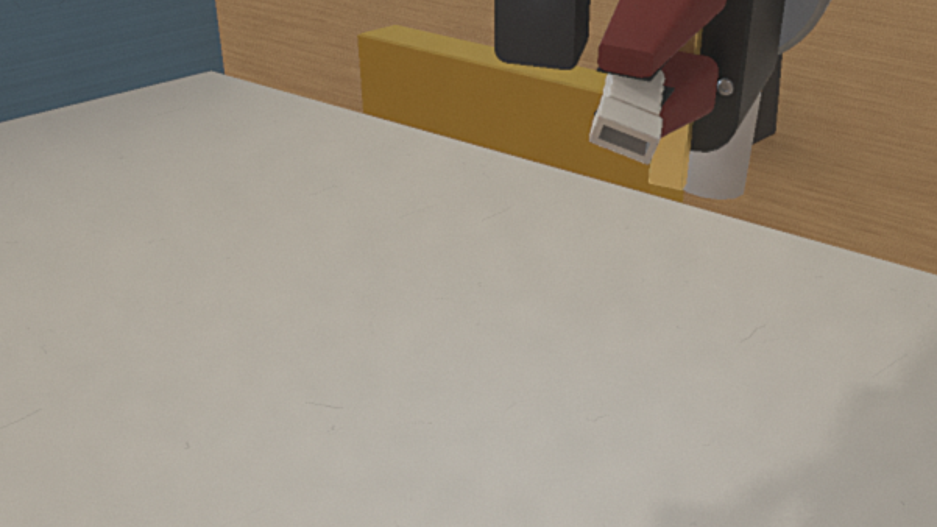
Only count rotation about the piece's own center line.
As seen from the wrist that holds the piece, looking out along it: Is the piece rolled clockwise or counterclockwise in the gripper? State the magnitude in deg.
17.6° counterclockwise
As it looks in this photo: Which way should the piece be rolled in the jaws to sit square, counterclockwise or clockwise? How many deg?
17.6° counterclockwise
